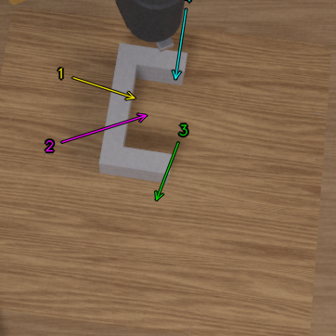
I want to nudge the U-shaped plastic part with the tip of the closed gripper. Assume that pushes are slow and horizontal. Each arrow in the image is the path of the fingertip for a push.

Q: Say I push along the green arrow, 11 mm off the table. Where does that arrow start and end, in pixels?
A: From (178, 142) to (156, 199)

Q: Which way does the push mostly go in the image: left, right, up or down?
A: down

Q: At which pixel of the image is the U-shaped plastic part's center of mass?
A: (134, 112)

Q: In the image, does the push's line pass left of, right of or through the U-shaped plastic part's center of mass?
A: Right of it

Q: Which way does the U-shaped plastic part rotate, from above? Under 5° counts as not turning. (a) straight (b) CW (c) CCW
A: b
